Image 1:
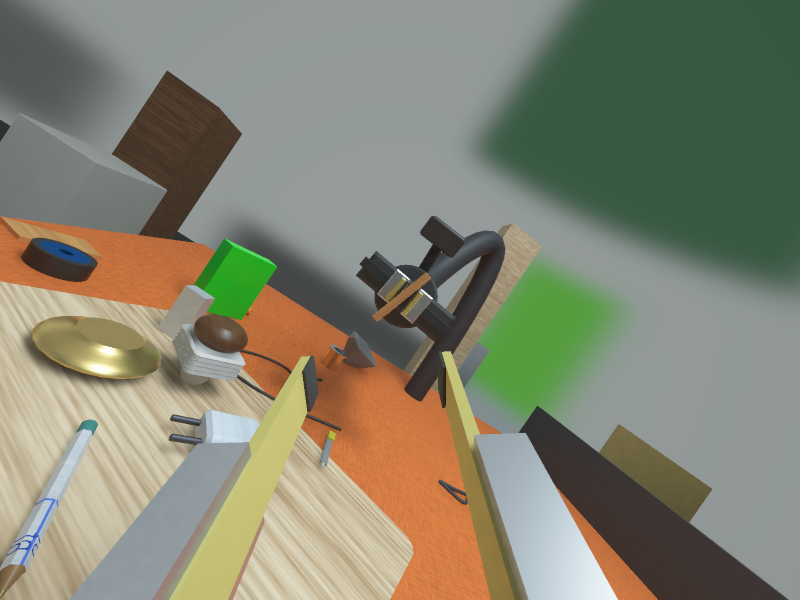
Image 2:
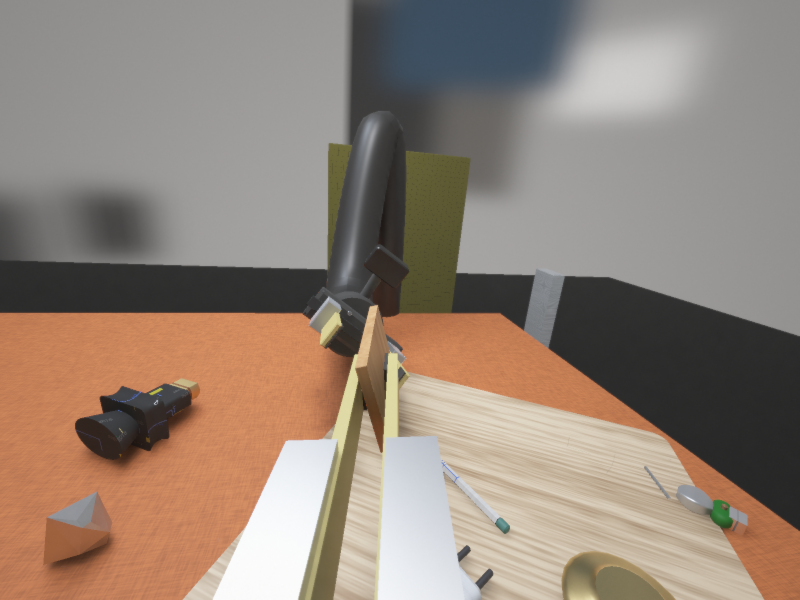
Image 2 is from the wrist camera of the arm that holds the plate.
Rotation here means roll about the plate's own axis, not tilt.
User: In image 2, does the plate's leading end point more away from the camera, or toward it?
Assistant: away

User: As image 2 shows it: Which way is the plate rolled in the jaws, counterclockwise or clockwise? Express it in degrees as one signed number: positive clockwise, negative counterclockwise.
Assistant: -11.1

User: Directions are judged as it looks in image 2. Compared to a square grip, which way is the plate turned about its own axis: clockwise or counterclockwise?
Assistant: counterclockwise

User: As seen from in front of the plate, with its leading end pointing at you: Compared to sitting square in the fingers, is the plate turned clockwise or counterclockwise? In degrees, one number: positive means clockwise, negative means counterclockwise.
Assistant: 11.1
